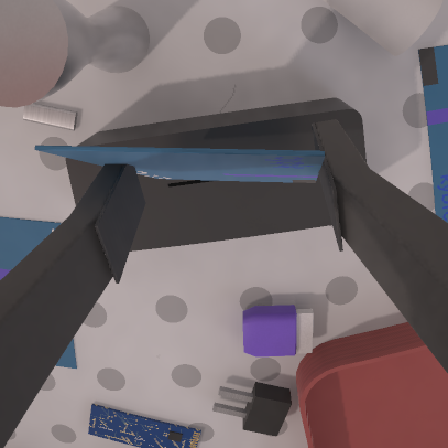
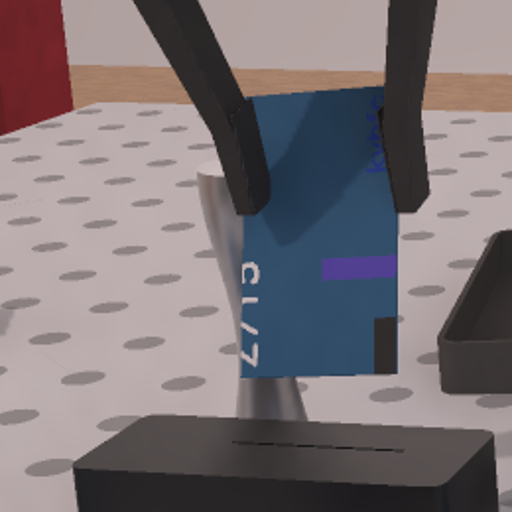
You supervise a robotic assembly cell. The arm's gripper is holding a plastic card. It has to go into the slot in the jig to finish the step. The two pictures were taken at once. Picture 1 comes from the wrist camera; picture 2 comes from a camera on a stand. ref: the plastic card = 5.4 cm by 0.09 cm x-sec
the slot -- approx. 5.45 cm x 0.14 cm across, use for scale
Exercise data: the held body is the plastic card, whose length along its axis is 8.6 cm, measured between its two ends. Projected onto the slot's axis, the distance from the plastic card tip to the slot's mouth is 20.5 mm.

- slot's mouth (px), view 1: (238,175)
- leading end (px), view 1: (235,179)
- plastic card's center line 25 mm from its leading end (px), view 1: (223,174)
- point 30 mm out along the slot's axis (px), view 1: (236,200)
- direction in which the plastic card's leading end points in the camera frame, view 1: [0.09, 0.12, 0.99]
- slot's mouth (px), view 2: (317,446)
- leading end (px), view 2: (317,376)
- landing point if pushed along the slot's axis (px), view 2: (323,441)
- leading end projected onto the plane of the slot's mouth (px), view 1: (236,165)
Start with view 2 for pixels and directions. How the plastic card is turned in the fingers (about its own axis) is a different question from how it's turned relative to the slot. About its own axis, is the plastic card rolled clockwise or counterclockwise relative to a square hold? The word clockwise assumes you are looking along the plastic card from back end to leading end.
clockwise
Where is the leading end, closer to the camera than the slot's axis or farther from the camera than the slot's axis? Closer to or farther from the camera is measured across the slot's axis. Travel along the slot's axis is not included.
farther
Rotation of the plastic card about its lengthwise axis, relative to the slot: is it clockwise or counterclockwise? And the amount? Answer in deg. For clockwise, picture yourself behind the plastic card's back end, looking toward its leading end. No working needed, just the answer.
9 degrees clockwise
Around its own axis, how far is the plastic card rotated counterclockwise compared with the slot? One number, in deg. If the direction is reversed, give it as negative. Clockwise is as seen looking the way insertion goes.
-9
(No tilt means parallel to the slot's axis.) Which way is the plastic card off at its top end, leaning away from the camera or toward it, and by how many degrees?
Away from the camera, 19°
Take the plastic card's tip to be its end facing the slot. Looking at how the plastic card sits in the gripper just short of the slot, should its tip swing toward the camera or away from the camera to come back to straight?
Its tip should swing 19° away from the camera.
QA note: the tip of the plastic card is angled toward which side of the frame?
Left
